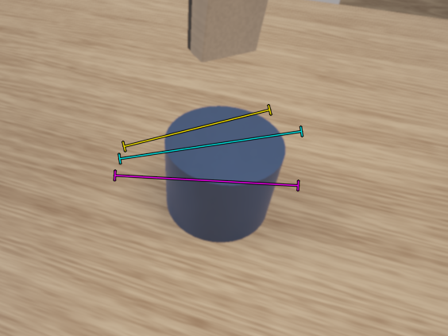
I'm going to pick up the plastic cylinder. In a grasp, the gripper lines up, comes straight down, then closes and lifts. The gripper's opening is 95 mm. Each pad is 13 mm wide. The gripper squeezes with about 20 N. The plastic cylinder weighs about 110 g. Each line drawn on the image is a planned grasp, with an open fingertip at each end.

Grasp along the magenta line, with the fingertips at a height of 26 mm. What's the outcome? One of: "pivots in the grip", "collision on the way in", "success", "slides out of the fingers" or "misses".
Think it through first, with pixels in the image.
Open fingertips: [114, 175] and [298, 185]
Way in: clear.
The fingers overlap it by 20 mm from their tips.
Width at the pads: 59 mm
Once gripped, the pads press on it about 10° from head-on.
Weight: about 110 g
Center of mass: [220, 172], 9 mm horizontally from the middle of where it's gripped
The pads can hold that.
Answer: success
